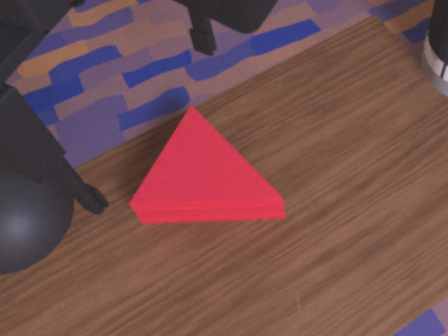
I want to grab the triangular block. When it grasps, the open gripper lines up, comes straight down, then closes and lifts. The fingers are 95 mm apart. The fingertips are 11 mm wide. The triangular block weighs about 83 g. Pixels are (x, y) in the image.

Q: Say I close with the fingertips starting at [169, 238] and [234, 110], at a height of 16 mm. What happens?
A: It's held firmly, and lifts cleanly.
